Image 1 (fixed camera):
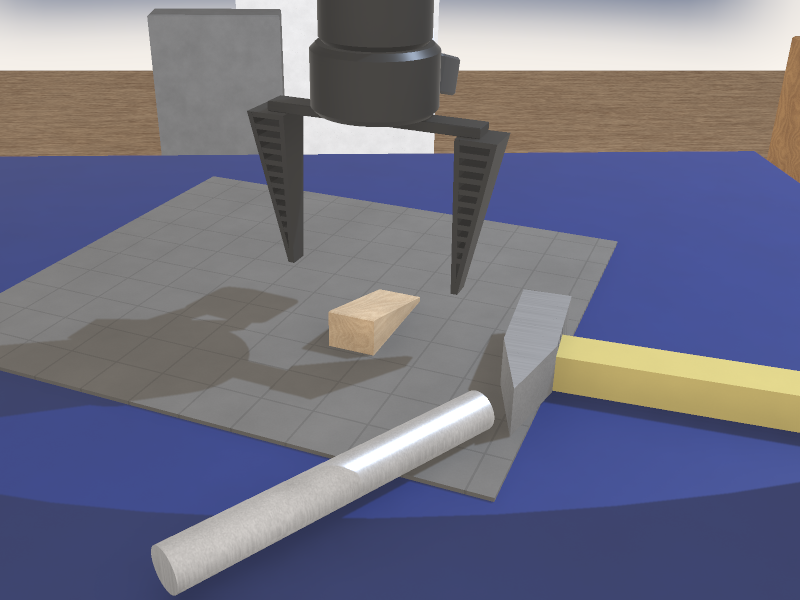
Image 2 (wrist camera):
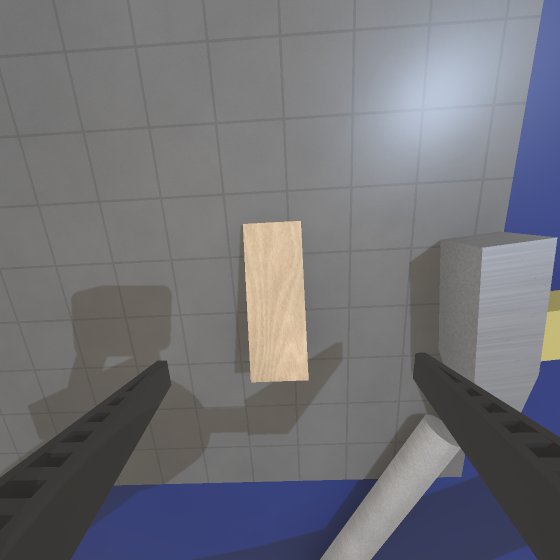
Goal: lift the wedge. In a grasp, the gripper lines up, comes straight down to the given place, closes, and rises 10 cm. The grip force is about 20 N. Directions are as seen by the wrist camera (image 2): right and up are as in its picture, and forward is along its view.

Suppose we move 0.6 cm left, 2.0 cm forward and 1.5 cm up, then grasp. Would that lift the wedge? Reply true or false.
false
